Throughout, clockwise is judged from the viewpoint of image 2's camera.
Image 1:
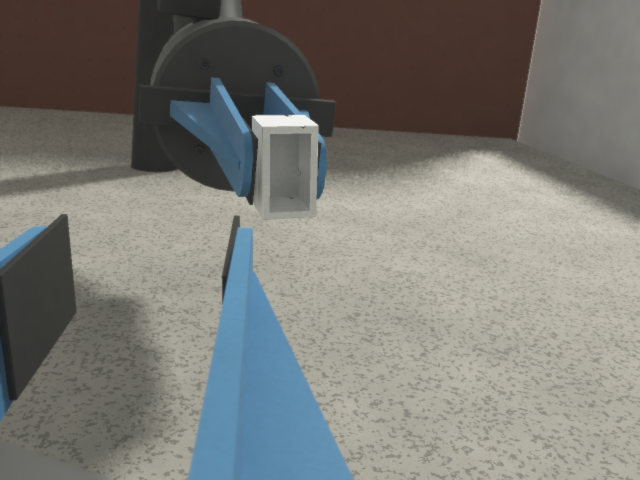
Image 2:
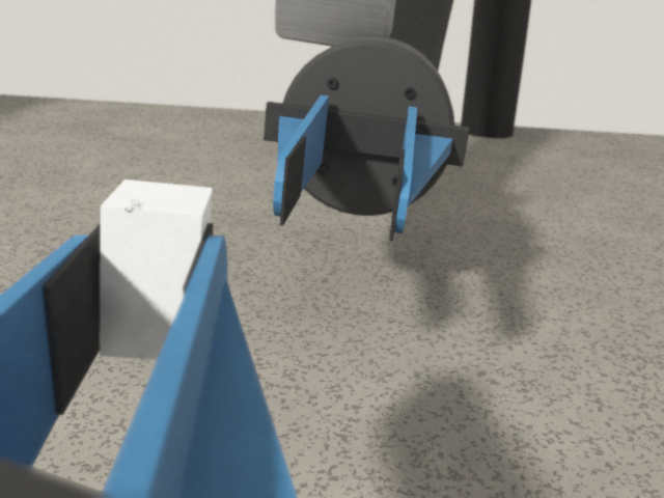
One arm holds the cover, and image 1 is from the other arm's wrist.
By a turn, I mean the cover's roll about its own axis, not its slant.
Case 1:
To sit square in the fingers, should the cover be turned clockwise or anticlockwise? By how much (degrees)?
Anticlockwise, 5°

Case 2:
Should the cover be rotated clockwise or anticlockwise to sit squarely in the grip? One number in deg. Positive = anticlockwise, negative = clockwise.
+5
